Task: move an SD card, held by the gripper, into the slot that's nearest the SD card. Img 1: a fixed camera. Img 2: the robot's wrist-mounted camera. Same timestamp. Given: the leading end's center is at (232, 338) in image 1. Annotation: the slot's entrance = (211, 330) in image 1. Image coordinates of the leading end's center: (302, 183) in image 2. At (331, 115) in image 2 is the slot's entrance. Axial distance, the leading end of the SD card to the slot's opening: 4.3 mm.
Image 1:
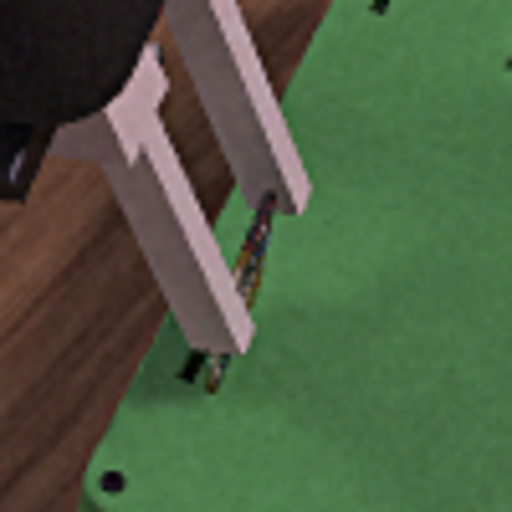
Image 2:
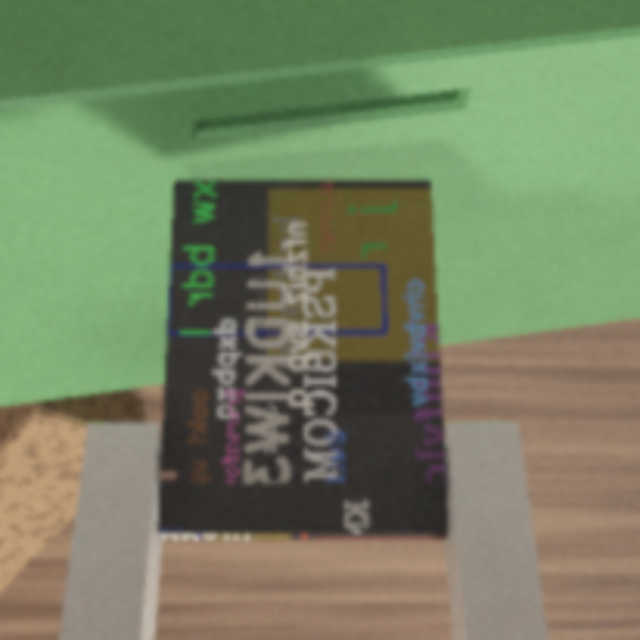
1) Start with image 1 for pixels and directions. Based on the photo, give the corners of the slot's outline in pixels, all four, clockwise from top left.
(228, 280), (242, 286), (193, 381), (179, 376)
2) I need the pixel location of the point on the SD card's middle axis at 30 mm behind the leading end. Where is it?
(247, 252)
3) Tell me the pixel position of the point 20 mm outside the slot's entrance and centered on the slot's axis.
(227, 261)
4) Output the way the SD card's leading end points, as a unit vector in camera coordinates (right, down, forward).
[-0.18, 0.35, 0.92]
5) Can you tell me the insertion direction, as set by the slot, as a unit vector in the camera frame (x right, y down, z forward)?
[-0.23, 0.48, 0.85]
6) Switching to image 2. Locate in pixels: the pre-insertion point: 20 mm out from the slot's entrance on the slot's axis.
(370, 318)
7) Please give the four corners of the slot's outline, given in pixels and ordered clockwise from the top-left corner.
(200, 123), (462, 92), (459, 106), (200, 137)
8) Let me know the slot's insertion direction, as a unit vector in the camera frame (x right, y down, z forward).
[-0.16, -0.81, 0.57]
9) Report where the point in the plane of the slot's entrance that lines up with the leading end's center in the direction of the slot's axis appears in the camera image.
(295, 143)
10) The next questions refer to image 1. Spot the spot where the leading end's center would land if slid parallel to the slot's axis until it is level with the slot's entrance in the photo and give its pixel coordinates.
(229, 353)
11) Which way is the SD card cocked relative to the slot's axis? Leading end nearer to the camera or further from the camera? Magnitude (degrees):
further, 9°
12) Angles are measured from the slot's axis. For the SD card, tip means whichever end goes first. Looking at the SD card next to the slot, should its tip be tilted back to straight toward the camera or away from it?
Its tip should be tilted back toward the camera.
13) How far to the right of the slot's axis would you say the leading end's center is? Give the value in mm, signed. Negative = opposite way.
4
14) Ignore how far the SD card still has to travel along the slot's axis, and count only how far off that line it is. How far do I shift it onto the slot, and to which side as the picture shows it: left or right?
4 mm to the left
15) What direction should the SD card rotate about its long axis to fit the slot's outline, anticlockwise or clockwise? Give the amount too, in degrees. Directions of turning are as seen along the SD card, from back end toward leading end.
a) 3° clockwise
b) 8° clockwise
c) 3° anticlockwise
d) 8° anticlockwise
a
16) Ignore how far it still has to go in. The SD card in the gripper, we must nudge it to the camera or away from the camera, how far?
Away from the camera, 4 mm.
